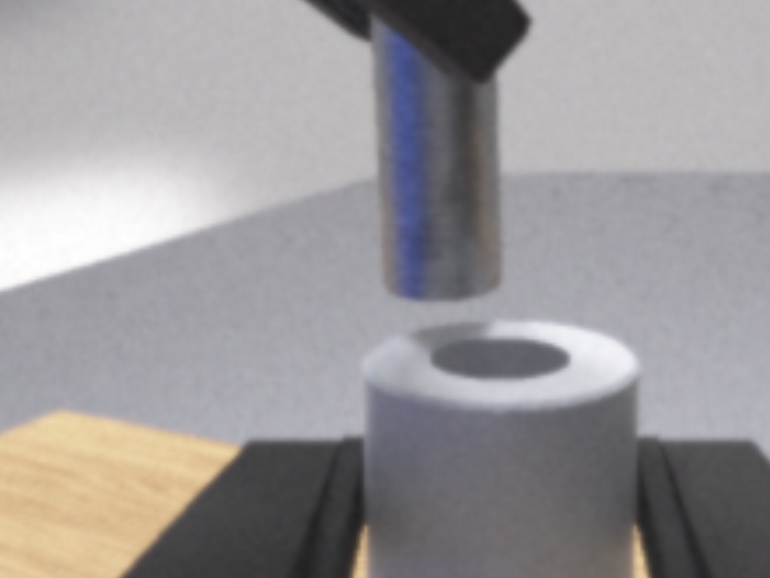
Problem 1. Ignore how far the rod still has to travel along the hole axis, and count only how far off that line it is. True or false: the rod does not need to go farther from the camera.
True

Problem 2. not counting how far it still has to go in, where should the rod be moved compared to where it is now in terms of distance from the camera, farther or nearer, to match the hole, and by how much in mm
nearer, 10.0 mm

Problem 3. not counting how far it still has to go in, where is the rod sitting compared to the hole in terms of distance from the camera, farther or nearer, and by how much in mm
farther, 10.0 mm

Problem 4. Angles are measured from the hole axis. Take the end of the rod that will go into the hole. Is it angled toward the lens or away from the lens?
Away from the lens

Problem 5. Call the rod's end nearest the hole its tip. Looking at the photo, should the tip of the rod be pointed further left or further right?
It should be pointed further left.

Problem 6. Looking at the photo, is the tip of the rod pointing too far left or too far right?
It's pointing too far right.

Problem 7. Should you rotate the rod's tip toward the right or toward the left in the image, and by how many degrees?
Toward the left, 2°

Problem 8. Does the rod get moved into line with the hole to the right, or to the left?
right

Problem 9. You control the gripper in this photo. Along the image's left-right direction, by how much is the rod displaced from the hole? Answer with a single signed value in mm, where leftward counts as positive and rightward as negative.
+4.1 mm
